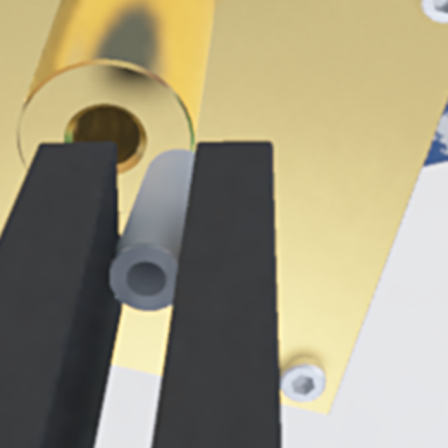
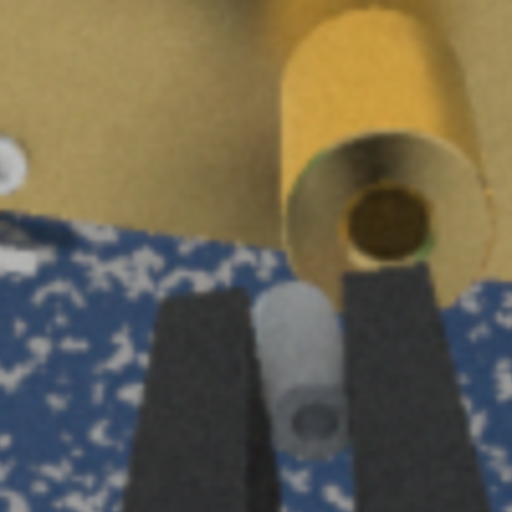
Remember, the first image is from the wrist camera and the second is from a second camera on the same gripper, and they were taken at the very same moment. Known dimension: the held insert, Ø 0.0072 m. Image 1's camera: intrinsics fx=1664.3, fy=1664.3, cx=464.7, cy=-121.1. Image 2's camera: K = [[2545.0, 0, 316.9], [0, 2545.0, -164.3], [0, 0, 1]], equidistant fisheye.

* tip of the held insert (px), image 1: [180, 180]
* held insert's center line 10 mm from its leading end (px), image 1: [163, 229]
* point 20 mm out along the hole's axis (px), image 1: [80, 240]
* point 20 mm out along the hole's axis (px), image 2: [399, 320]
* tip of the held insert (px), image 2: [292, 320]

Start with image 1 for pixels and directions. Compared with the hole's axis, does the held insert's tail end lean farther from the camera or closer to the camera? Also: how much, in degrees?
1.2° closer

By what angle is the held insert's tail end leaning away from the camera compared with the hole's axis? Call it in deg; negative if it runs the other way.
-1.2
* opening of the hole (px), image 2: [389, 228]
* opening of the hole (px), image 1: [105, 140]
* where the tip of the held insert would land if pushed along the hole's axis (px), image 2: [291, 263]

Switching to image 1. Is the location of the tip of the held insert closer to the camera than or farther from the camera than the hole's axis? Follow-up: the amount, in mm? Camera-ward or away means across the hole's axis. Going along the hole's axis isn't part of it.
4.0 mm closer
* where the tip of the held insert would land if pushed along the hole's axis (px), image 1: [189, 122]
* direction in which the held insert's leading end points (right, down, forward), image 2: [-0.10, -0.26, 0.96]
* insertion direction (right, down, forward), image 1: [-0.08, -0.35, 0.93]
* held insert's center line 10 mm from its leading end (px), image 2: [304, 372]

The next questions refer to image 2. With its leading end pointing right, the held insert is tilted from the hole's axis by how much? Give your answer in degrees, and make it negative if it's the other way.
-4.8

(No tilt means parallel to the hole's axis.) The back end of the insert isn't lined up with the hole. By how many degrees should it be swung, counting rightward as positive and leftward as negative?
-4.8°

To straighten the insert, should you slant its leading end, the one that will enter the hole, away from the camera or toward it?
away

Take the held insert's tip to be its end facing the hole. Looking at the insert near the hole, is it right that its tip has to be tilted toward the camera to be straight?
No
